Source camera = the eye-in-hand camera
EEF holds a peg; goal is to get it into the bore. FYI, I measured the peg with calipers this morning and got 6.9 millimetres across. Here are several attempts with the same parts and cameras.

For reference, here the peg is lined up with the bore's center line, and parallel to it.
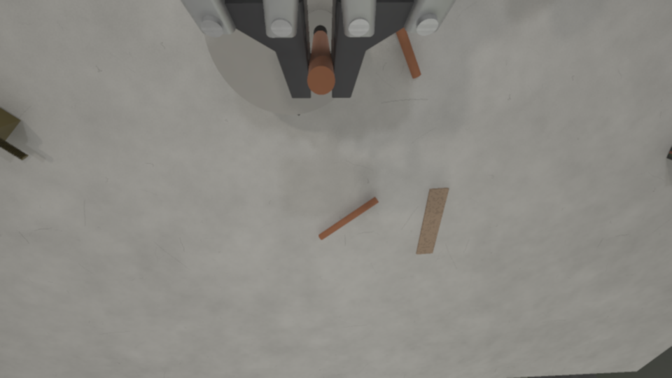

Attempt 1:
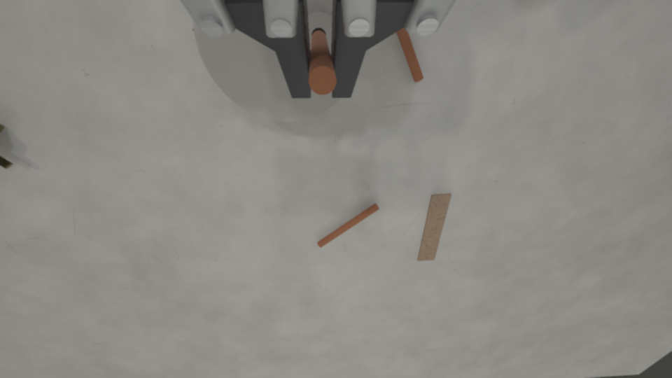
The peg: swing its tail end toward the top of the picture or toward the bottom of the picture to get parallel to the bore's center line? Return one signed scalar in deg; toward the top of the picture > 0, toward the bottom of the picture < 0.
0
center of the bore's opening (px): (318, 36)
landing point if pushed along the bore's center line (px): (318, 35)
